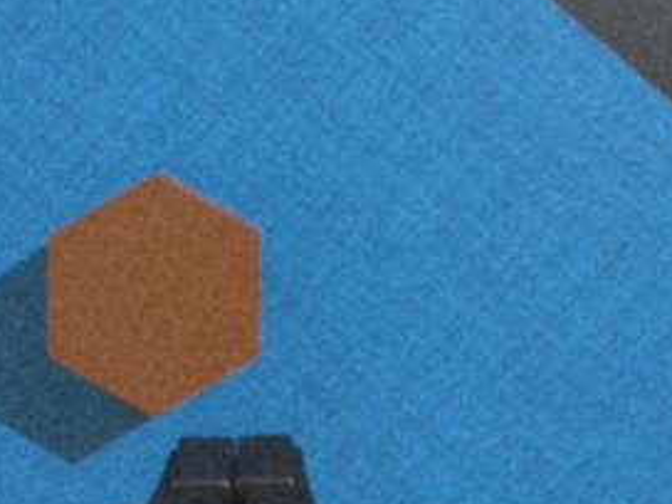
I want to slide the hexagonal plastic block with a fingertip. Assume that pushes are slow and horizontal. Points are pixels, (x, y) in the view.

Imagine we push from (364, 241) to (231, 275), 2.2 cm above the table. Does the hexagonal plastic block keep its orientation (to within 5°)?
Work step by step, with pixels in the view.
In the view, it goes mostly left.
The center of mass is at (159, 288). Projected to the push's height, it's at (156, 292).
The push's line passes through the center of mass.
Pushing left, through the center of mass, slides it with almost no turn.
Answer: Yes
